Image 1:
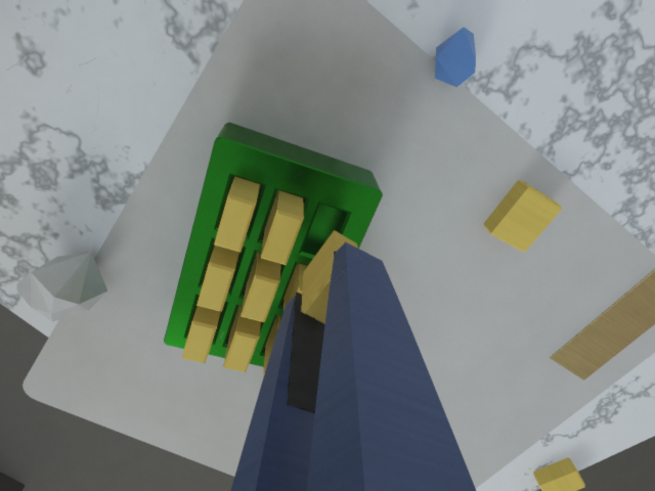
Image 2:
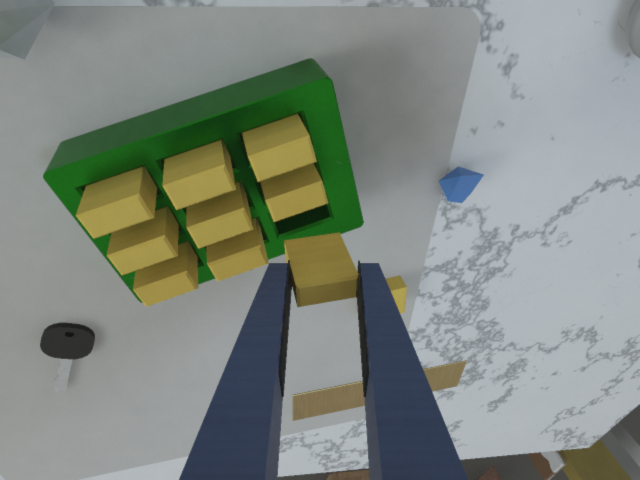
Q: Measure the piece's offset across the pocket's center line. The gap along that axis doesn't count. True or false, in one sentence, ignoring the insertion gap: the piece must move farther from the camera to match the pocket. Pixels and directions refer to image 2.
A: False, it must not move farther from the camera.
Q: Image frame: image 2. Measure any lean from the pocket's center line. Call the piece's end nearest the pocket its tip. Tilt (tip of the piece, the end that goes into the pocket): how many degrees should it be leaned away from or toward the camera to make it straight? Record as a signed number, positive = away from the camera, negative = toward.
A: -2°
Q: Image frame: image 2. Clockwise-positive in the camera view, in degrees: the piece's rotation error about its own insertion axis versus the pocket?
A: 13°
